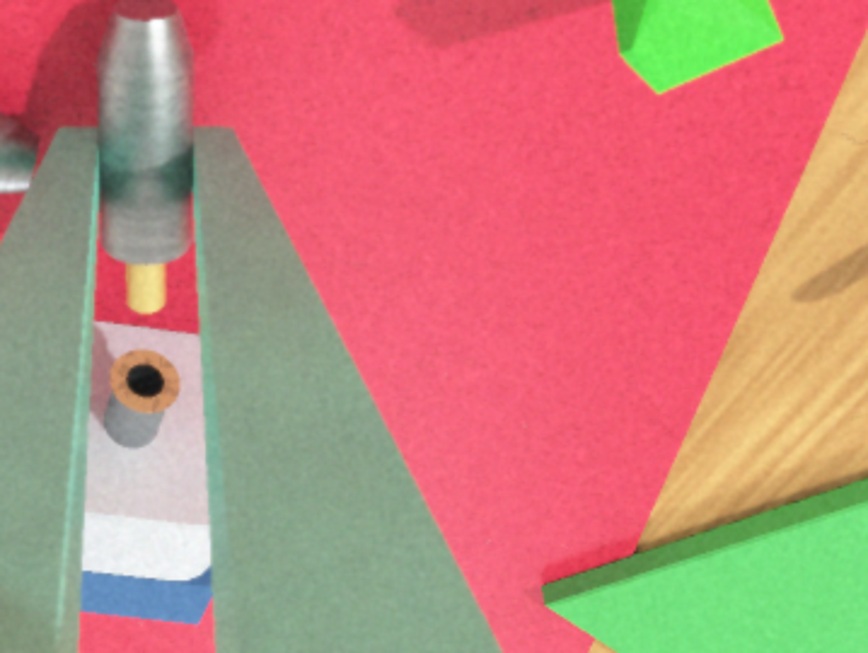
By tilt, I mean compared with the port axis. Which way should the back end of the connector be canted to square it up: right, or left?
It should be canted right.
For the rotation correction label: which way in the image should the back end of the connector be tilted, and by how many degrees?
Right, 14.4°
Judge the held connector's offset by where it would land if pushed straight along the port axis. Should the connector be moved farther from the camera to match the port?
Yes
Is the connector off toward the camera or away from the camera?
toward the camera
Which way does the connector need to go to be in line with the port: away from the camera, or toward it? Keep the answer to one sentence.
It needs to go away from the camera.
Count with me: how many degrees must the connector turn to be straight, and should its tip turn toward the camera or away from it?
15.5 degrees, away from the camera.
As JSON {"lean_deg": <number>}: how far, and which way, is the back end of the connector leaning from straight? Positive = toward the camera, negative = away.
{"lean_deg": -15.5}
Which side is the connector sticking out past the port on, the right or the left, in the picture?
left
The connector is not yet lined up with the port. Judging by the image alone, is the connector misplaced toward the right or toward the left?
Toward the left
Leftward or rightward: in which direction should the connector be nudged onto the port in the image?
Rightward
